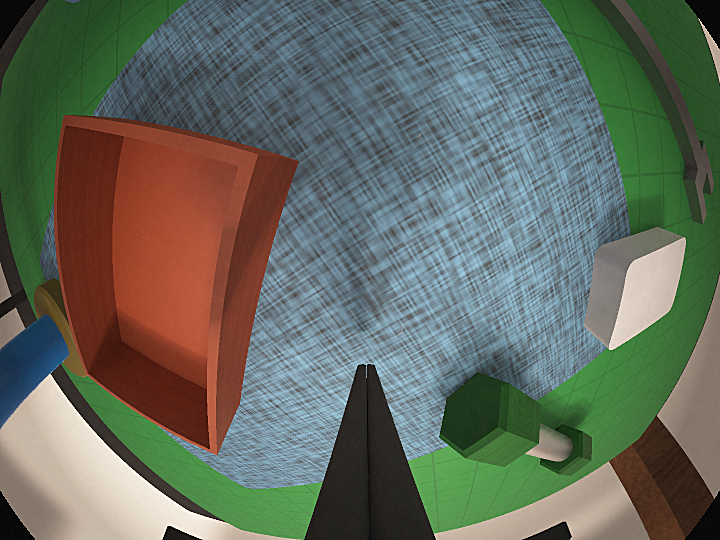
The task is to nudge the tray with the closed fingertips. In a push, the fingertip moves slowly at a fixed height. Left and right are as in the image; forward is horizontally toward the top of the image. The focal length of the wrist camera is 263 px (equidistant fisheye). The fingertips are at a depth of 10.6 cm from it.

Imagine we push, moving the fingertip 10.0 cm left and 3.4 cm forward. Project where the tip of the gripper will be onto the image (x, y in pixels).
(149, 292)

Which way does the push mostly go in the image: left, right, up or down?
left

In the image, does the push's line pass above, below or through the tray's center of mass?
Through it

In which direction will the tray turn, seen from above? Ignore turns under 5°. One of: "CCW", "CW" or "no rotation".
no rotation
